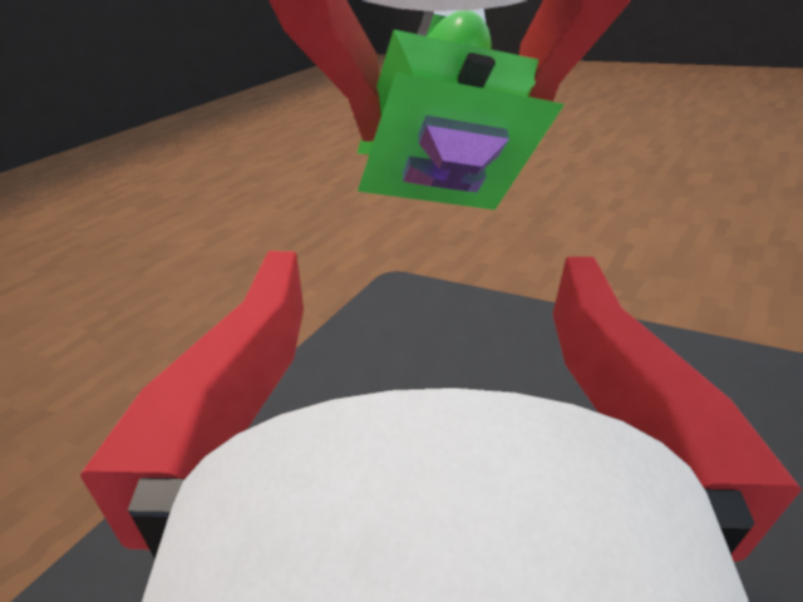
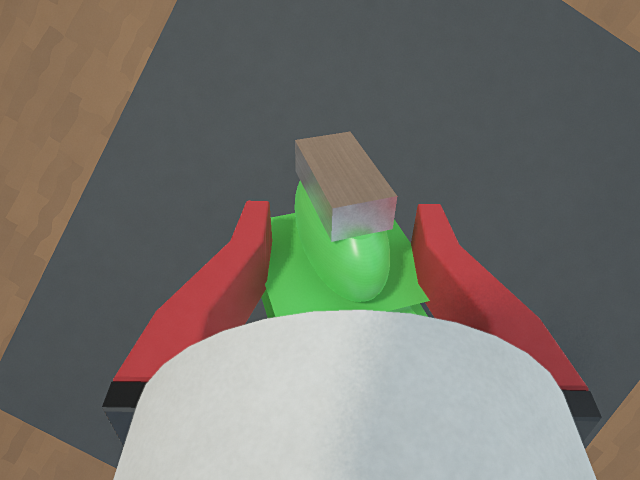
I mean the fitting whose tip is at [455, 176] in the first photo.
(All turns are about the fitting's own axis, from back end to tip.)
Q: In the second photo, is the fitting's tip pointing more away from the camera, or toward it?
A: Away

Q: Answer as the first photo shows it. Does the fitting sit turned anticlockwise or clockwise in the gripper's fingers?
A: Clockwise

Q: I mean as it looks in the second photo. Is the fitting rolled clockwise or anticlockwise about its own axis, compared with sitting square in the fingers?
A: Anticlockwise

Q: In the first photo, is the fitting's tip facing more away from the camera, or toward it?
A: Toward
